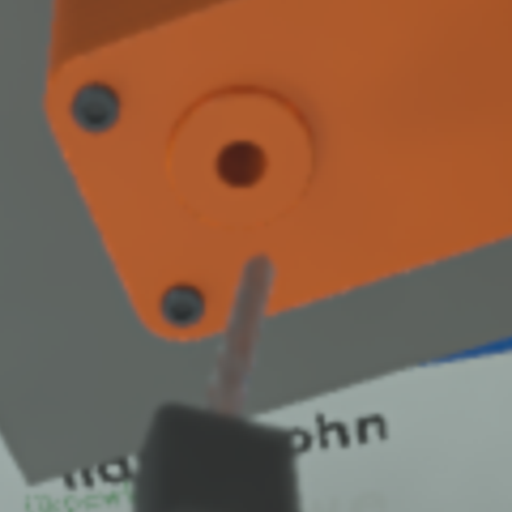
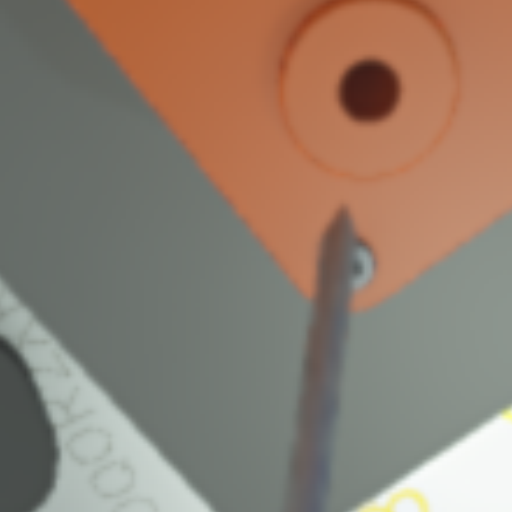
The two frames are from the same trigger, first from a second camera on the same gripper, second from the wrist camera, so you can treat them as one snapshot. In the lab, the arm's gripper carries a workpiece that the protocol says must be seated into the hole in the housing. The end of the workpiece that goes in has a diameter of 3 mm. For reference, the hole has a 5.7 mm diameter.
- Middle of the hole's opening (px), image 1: (241, 164)
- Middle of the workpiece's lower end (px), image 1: (263, 254)
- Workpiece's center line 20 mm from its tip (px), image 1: (241, 337)
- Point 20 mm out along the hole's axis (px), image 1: (251, 262)
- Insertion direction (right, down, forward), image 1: [-0.02, -0.68, 0.74]
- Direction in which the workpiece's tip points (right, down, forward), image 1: [0.14, -0.53, 0.84]
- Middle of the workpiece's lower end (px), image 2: (344, 205)
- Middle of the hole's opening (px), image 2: (369, 91)
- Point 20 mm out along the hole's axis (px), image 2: (385, 180)
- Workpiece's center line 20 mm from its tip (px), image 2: (323, 369)
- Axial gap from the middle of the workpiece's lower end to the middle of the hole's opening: 24.4 mm
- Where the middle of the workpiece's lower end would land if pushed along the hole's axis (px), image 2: (329, 94)
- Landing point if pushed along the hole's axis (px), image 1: (250, 135)
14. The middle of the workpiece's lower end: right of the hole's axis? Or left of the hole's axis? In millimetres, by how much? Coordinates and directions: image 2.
3.5 mm left
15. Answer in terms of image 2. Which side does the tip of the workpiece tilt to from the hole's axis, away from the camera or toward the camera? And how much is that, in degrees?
10 degrees toward
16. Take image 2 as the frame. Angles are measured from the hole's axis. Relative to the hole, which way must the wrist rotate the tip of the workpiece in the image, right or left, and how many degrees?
Left, 9 degrees
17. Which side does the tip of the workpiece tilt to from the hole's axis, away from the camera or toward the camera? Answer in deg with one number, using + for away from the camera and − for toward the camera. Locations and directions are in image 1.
11
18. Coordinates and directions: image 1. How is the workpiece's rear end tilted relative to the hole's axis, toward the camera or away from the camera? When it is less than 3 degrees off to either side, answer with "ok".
Toward
